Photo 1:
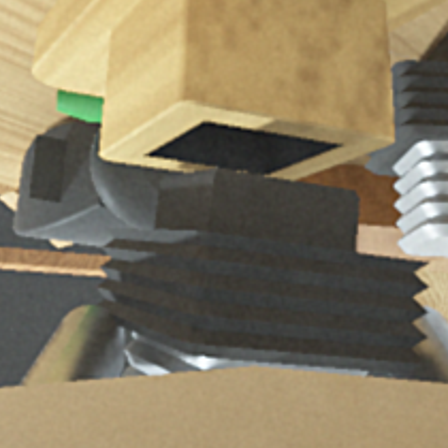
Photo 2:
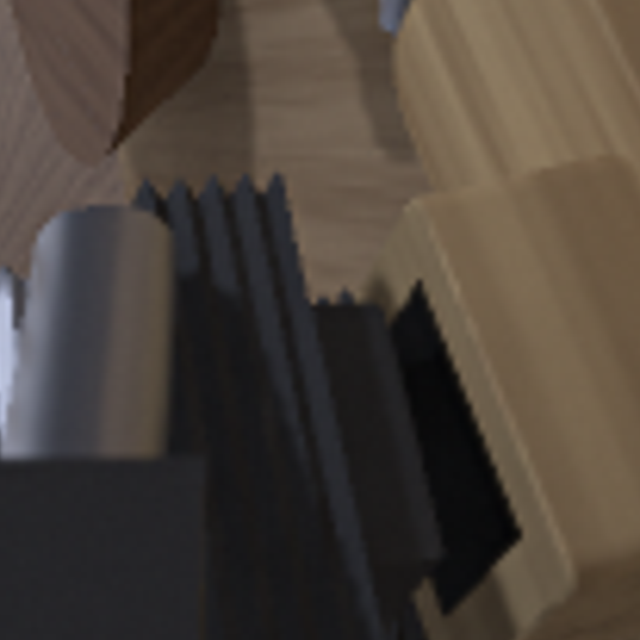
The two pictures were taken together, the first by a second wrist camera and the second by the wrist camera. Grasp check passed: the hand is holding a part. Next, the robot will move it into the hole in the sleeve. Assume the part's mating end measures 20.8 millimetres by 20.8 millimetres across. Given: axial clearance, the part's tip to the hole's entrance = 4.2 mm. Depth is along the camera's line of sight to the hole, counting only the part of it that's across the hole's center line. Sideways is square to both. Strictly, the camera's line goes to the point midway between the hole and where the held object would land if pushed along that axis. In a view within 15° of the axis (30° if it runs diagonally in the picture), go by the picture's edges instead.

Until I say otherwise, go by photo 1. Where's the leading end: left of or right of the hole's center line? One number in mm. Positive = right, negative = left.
2.3
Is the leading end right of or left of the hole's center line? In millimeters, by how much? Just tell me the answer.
right, 2.3 mm
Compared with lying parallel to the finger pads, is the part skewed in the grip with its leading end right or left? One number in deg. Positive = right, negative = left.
6.8
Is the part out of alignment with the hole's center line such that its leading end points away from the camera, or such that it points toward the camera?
toward
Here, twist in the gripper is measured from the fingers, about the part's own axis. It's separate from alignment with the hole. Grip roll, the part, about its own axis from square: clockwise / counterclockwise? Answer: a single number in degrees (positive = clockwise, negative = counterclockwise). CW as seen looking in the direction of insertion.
24.8
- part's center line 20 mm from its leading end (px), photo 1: (240, 336)
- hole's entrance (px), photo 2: (432, 450)
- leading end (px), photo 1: (255, 182)
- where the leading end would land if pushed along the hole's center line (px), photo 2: (425, 464)
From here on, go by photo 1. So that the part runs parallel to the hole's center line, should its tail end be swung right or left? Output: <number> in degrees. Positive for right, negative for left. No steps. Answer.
5.0
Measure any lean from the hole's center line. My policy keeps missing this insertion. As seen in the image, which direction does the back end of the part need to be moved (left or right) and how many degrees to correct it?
Right, 5.0 degrees
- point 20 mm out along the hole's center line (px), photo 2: (207, 514)
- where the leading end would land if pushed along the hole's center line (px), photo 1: (256, 152)
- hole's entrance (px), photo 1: (239, 150)
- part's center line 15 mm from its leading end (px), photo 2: (206, 495)
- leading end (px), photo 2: (380, 477)
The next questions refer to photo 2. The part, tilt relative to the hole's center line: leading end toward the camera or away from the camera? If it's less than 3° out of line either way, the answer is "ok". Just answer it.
ok
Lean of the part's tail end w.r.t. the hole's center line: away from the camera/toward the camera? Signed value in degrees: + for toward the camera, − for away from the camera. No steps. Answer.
-1.5
